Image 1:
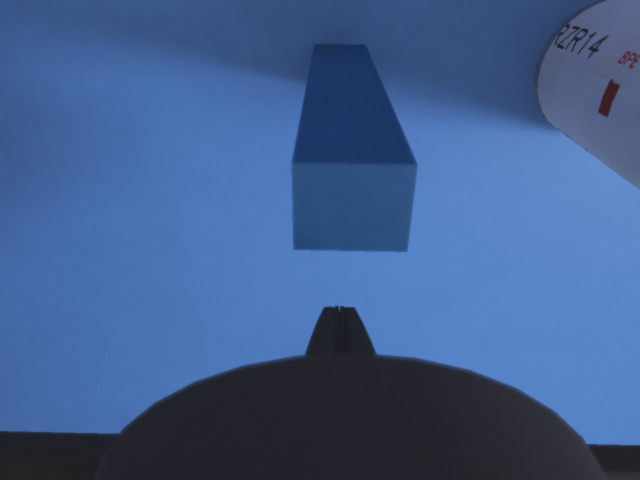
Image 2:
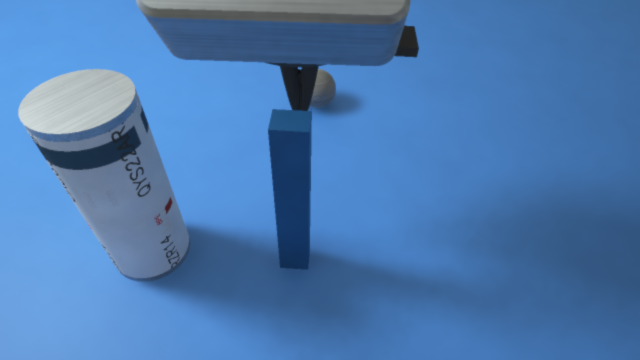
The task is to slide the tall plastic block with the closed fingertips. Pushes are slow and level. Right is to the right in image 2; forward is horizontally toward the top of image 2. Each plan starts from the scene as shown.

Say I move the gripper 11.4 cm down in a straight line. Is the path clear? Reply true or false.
false

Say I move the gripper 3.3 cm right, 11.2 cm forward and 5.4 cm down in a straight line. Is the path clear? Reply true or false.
true

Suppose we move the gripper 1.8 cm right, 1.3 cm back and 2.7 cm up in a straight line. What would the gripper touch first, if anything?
Nothing

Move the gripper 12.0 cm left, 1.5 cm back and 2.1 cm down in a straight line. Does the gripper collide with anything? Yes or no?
Yes
